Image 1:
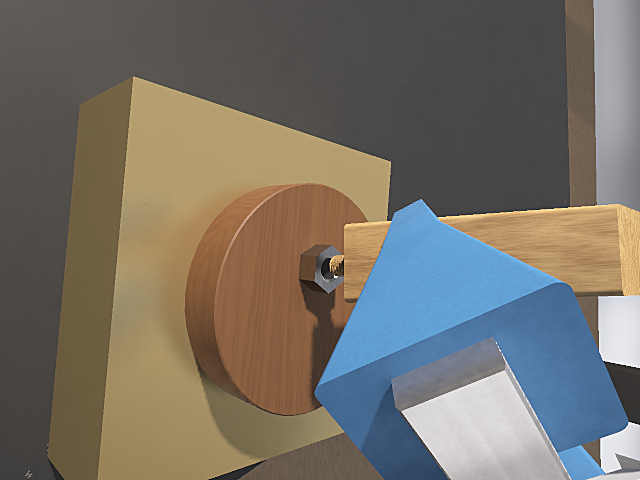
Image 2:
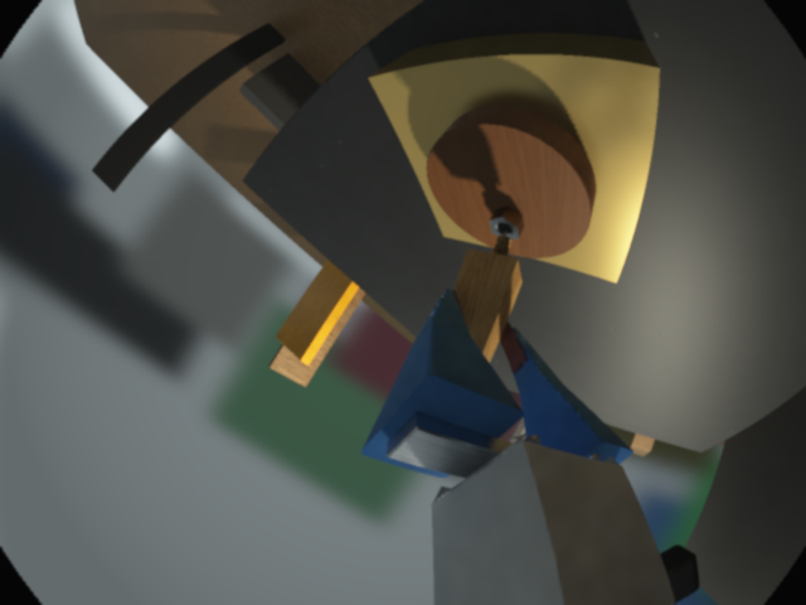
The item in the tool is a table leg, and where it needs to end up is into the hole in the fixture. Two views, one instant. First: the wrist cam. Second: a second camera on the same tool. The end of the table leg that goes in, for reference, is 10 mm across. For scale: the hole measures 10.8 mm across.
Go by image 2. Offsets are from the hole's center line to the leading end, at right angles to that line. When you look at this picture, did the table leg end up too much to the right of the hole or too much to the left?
right
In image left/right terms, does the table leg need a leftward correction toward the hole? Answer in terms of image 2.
Yes
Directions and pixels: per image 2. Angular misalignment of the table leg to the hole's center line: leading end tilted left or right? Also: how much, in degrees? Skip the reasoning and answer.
6° left
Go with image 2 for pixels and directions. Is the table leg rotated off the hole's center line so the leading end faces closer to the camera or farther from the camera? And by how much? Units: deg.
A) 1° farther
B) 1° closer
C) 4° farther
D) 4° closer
D
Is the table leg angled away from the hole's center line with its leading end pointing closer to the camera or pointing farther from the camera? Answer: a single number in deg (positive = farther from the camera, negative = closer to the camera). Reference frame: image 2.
-4
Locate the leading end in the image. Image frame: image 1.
x=336, y=265
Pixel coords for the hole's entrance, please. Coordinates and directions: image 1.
x=330, y=269
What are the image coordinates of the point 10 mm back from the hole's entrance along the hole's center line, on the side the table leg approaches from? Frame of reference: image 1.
x=345, y=271
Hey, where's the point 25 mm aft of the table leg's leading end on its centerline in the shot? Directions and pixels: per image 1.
x=376, y=263
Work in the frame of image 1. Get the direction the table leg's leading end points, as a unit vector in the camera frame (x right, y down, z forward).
[-0.66, 0.08, 0.75]
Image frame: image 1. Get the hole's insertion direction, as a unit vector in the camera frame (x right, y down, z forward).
[-0.71, -0.04, 0.71]
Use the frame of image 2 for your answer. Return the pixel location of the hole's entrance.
x=504, y=229
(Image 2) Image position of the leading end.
x=504, y=239
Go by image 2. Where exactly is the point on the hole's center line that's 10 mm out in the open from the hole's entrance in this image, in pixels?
x=498, y=240
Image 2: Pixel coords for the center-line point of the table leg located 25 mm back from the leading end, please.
x=494, y=271
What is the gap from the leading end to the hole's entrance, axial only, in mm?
6.3
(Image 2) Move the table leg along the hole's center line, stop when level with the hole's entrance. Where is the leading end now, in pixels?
x=508, y=232
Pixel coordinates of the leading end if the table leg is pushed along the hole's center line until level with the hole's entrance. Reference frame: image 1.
x=326, y=264
